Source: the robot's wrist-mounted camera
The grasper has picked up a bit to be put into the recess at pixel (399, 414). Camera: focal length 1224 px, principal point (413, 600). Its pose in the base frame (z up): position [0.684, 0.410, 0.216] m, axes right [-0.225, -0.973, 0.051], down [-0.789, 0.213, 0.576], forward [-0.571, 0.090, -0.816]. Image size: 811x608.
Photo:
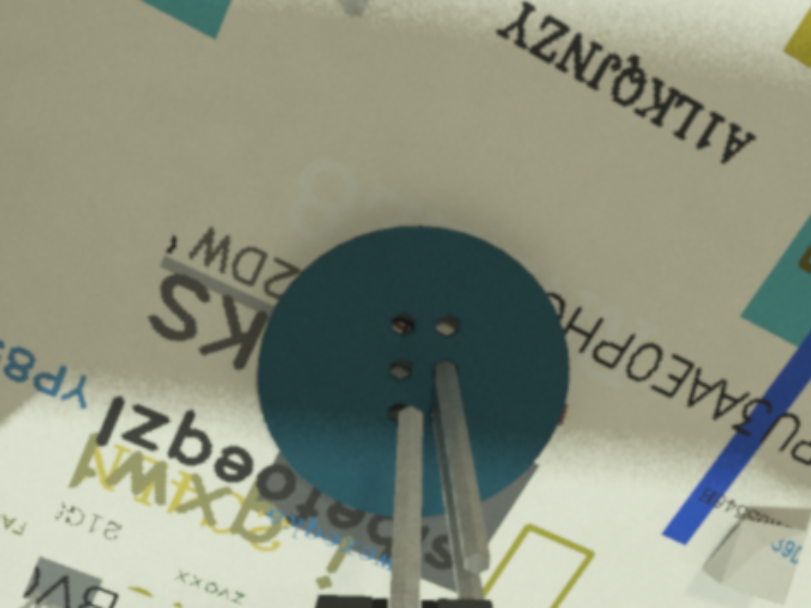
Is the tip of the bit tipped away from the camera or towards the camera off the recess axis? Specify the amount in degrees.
away, 2 deg
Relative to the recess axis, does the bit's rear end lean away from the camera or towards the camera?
towards
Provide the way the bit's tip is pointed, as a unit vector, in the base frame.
[-0.05, -0.05, -1.00]
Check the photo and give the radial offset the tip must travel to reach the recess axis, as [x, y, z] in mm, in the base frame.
[-18.2, 4.4, 0.0]
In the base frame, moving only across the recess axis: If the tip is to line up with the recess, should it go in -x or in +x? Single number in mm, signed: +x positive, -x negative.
-18.2
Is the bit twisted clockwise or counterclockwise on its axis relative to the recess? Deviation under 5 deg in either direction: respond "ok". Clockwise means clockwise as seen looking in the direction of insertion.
ok
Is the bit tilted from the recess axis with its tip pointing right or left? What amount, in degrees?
right, 3 deg
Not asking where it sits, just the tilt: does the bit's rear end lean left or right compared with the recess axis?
left
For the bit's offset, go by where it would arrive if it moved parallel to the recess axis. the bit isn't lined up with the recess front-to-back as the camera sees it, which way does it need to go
back, away from the camera
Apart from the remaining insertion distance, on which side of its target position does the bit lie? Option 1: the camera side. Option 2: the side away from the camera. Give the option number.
1
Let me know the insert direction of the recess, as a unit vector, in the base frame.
[0.00, 0.00, -1.00]
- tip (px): (410, 418)
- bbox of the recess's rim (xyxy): [389, 404, 410, 424]
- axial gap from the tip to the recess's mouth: 38.7 mm
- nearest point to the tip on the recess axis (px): (409, 520)
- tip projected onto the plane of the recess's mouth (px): (400, 321)
